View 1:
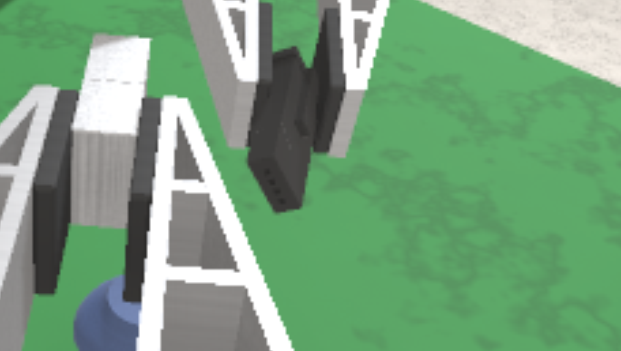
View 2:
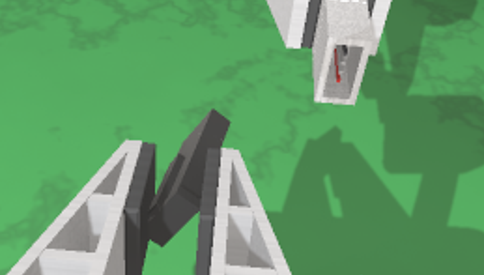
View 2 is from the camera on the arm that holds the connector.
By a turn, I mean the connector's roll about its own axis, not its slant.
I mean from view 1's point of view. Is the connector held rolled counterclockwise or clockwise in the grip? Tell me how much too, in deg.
counterclockwise, 31°
